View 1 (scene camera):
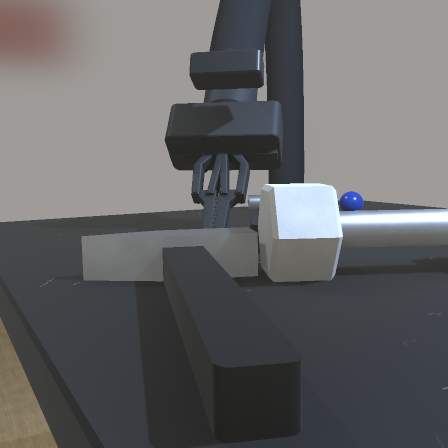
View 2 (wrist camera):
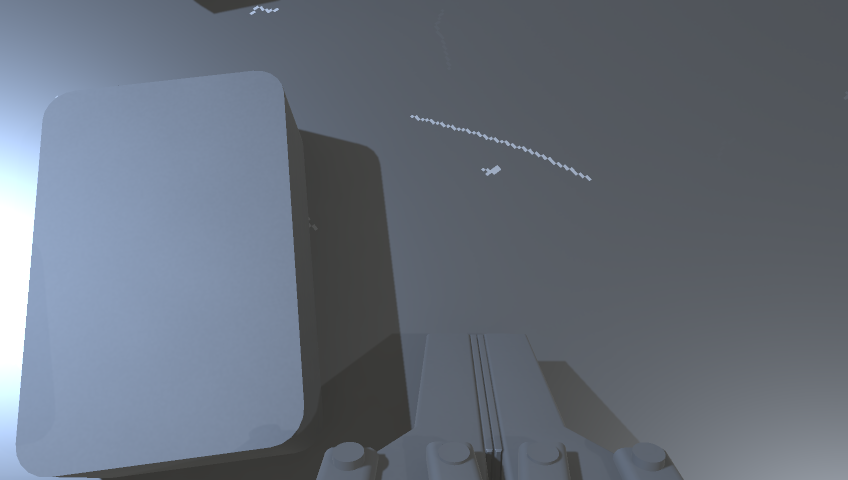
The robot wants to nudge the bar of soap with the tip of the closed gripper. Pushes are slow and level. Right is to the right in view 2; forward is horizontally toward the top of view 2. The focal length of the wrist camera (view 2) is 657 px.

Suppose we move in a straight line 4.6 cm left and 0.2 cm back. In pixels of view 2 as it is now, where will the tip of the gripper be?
[253, 371]

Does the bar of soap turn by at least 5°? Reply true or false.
true
